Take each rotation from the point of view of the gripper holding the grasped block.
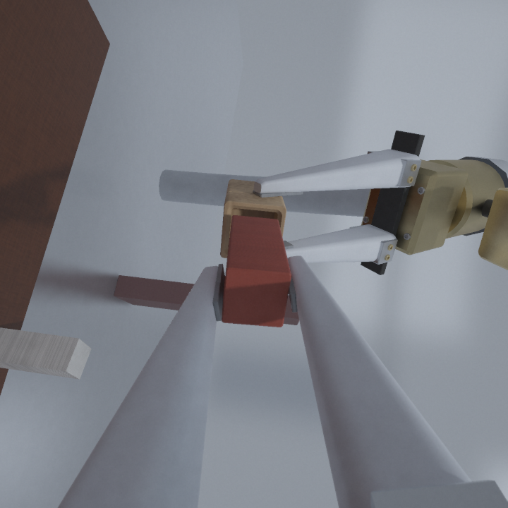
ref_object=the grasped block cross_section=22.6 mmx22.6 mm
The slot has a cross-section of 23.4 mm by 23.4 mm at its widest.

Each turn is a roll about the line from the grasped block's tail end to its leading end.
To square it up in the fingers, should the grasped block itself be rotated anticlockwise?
yes
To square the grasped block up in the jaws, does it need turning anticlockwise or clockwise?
anticlockwise
